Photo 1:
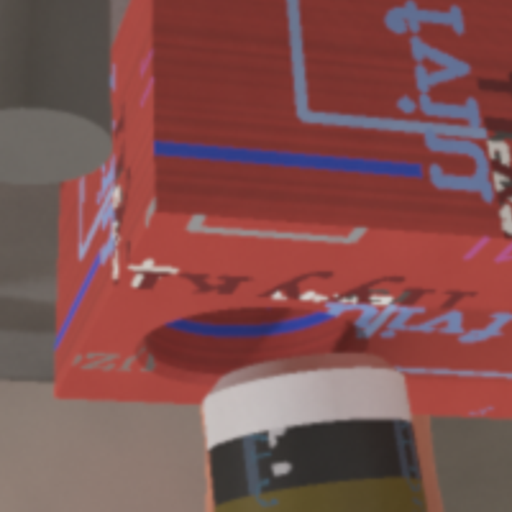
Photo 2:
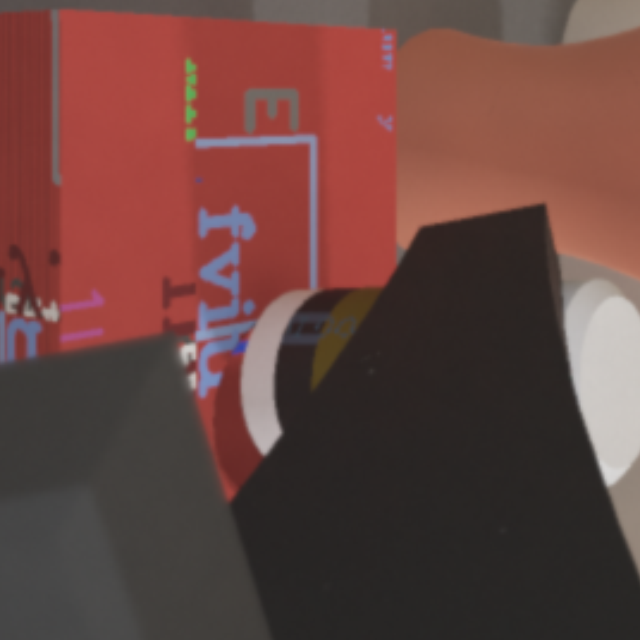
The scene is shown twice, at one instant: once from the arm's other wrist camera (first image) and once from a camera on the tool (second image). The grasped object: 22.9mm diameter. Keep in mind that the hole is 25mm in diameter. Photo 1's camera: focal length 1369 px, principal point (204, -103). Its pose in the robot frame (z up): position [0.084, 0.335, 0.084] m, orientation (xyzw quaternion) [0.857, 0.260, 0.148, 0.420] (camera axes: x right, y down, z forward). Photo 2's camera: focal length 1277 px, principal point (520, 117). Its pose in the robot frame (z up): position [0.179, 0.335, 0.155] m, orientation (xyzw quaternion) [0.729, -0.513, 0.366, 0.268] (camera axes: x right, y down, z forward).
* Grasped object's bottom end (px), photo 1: (300, 372)
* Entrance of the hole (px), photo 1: (251, 349)
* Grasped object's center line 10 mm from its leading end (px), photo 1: (314, 466)
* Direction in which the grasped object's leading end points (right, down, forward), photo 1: [-0.11, -0.86, 0.49]
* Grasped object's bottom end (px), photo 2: (290, 378)
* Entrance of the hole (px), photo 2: (291, 404)
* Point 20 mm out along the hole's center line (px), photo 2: (403, 428)
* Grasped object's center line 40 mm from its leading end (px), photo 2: (560, 381)
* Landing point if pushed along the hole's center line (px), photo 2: (271, 375)
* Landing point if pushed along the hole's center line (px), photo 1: (298, 341)
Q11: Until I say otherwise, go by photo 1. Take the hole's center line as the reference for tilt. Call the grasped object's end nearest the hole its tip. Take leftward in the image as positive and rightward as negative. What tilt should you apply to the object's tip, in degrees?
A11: -4°
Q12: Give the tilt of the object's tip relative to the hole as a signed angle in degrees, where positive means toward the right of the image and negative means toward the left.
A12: -4°
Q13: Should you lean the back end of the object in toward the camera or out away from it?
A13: toward
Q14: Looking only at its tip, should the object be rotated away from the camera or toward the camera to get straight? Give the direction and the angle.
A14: Away from the camera, 8°
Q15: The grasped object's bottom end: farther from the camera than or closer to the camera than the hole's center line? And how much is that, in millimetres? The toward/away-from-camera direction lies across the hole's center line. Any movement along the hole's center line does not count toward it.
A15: Closer, 1.9 mm
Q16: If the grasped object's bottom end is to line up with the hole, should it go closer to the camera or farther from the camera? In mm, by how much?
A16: Farther, 1.9 mm
